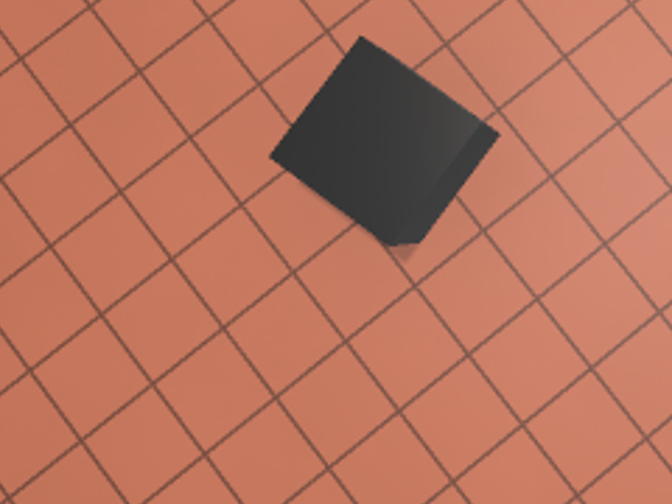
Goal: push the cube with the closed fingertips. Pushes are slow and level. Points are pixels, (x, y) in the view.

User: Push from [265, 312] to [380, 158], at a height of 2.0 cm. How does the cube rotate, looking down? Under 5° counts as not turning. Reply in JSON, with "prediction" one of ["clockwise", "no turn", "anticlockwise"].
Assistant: {"prediction": "no turn"}
